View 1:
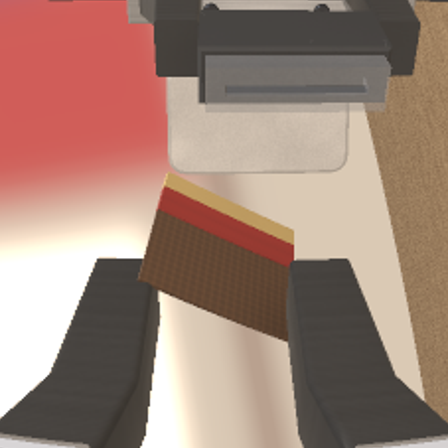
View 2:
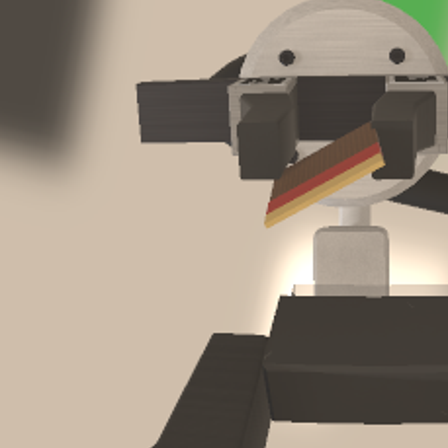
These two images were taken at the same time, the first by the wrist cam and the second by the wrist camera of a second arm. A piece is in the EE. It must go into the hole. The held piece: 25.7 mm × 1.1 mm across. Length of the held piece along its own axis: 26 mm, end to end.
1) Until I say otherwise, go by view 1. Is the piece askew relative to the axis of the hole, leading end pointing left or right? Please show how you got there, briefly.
Leading end at [231, 204]
20 mm back along its center line: [221, 286]
If it were straight, that would be at [233, 287]
The difference has a component of 11.8 px left
At about 6.5 px/mm, that's 11.8 / 6.5 = 1.8 mm
Its tail end leans asin(1.8 / 20) = 5° that way, so its leading end points right
Final answer: Right
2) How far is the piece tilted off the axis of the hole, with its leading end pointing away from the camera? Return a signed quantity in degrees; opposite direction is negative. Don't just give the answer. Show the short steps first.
Leading end at [231, 204]
20 mm back along its center line: [221, 286]
If it were straight, that would be at [233, 287]
The difference has a component of 2.2 px toward the camera
At about 4.25 px/mm, that's 2.2 / 4.25 = 0.5 mm
Its tail end leans asin(0.5 / 20) = 1° that way, so its leading end points away from the camera
Final answer: 1
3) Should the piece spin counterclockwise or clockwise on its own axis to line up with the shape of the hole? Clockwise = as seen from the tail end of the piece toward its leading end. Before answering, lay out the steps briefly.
Across its leading end, its midline runs from [167, 173] to [291, 232]
Matched to the hole, that would run from [160, 199] to [302, 207]
So it's rolled about 28° clockwise
Final answer: Counterclockwise
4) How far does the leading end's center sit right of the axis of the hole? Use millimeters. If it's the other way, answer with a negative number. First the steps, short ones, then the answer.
Leading end at [231, 204], hole at [298, 90]
Gap along the axis ≈ 12.1 mm
Pushed straight in, it lands at [230, 163]
Its miss has a component of 76.0 px left
Scale that way ≈ 5.31 px/mm
Offset = 76.0 / 5.31 = 14.3 mm
Final answer: -14.3
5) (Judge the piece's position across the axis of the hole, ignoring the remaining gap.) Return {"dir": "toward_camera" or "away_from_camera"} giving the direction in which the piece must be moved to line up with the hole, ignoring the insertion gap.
{"dir": "toward_camera"}
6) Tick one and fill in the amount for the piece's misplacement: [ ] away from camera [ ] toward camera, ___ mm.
Away from camera, 14.8 mm
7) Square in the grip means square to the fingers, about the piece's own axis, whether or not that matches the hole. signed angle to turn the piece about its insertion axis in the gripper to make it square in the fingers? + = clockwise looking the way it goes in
-28°
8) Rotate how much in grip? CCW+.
+28°
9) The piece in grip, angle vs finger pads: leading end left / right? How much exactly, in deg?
Right, 5°
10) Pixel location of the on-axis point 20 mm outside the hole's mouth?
[312, 155]
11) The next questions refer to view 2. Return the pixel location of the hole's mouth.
[390, 306]
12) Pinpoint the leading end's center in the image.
[323, 195]
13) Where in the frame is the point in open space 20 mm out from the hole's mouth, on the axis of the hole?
[389, 250]
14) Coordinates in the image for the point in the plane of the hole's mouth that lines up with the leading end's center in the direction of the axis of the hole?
[315, 226]
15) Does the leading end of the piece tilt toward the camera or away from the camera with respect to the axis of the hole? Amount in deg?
Toward, 1°
